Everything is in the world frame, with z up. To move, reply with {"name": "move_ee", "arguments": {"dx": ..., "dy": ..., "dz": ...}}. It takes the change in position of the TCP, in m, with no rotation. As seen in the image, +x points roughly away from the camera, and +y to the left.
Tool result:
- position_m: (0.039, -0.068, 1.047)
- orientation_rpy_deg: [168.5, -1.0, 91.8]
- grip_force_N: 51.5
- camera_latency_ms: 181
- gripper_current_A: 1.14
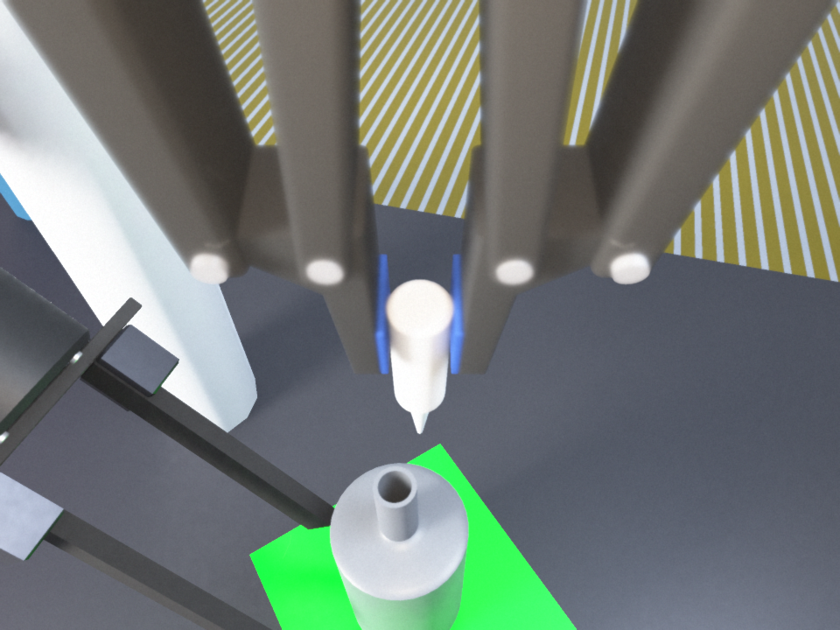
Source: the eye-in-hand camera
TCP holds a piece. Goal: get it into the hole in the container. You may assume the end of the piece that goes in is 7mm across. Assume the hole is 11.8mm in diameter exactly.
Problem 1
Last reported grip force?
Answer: 51.5 N
